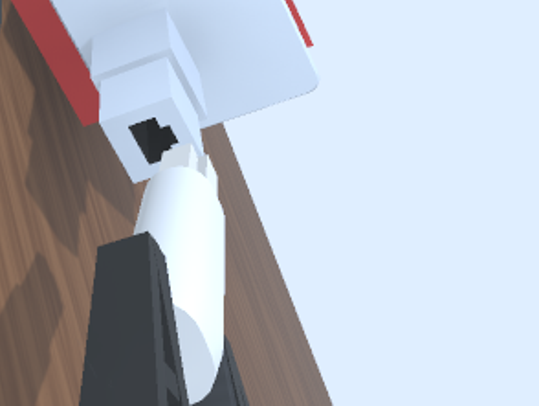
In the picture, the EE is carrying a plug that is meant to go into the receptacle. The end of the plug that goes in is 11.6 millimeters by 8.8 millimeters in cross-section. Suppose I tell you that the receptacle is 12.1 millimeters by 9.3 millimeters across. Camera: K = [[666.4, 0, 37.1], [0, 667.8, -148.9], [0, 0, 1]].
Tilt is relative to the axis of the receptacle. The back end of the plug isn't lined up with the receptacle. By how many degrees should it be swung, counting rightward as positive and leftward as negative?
+7°

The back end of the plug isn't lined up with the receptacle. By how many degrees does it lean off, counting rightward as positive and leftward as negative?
-7°

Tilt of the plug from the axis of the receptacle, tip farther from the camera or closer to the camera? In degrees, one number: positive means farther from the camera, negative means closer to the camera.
19

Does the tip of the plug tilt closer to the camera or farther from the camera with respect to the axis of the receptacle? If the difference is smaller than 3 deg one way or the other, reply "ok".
farther

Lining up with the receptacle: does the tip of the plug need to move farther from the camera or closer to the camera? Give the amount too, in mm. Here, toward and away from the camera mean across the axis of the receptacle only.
4.2 mm farther

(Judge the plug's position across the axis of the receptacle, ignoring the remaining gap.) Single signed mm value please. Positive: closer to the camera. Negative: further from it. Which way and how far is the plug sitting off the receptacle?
4.2
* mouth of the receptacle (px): [152, 141]
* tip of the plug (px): [188, 173]
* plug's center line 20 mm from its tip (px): [182, 220]
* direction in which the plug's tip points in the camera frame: [0.28, 0.02, 0.96]
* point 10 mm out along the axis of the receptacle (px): [154, 172]
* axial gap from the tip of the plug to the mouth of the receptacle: 14.9 mm
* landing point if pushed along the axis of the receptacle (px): [182, 125]
